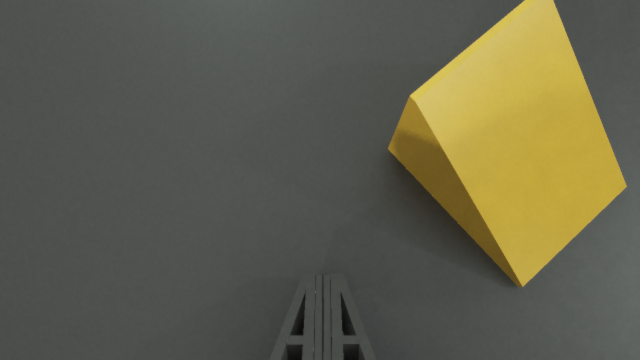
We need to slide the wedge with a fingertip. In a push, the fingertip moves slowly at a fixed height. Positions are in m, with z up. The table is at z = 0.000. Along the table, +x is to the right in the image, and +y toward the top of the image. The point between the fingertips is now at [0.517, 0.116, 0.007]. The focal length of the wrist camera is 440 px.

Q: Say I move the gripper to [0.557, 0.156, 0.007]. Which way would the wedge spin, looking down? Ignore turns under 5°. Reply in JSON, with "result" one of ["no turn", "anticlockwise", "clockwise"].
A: {"result": "clockwise"}

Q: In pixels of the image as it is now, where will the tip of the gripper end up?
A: [450, 155]

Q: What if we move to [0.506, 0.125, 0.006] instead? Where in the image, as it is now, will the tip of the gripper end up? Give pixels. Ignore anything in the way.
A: [283, 256]

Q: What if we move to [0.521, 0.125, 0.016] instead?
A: [336, 252]

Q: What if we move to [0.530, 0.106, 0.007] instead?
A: [367, 325]
